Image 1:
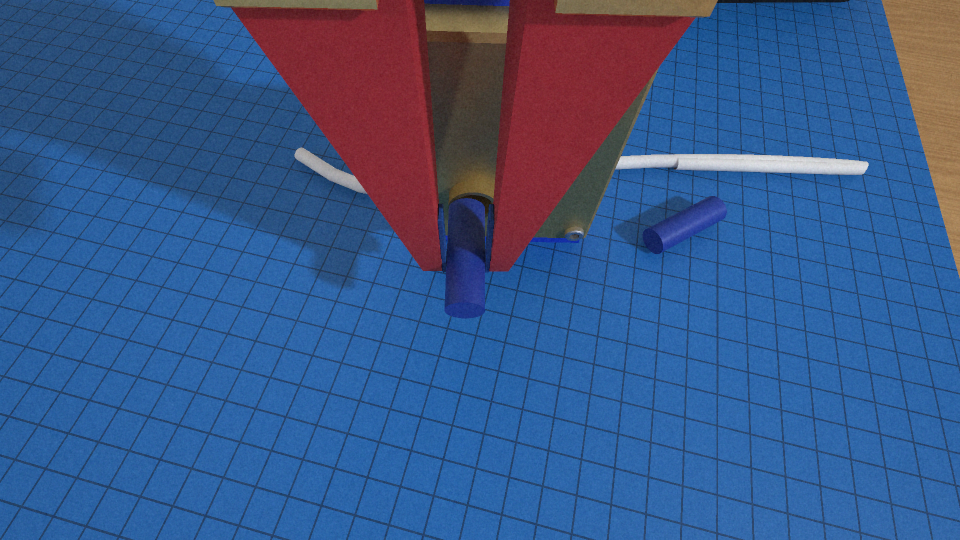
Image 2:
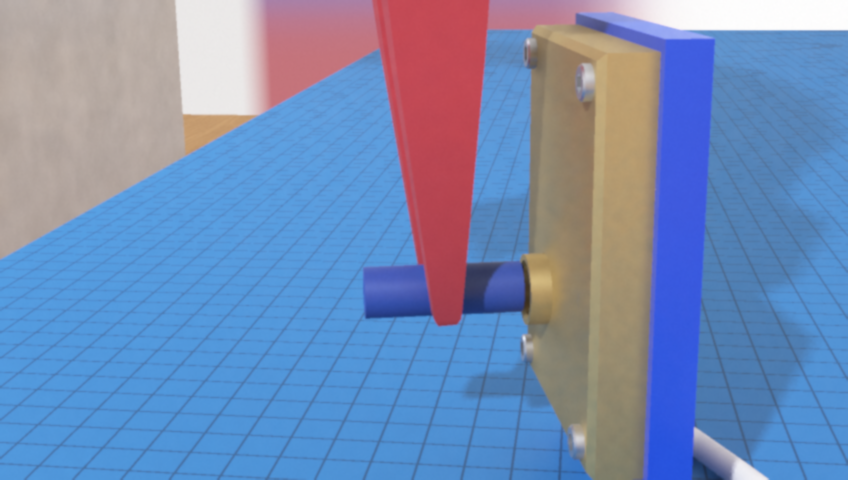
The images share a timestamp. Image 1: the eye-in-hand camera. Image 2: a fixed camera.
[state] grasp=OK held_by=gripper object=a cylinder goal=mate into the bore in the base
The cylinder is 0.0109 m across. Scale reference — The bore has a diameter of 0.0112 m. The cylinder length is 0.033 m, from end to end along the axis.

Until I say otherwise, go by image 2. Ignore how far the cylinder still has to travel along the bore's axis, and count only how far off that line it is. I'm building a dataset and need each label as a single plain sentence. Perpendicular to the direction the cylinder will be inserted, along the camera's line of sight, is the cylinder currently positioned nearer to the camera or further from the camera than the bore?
It is positioned further from the camera.

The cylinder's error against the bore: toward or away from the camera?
Away

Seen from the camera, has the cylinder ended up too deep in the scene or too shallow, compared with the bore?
Too deep

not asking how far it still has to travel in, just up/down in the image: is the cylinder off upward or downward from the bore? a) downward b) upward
b

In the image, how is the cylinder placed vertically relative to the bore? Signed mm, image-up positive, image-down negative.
+0.7 mm

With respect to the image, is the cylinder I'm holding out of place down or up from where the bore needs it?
up
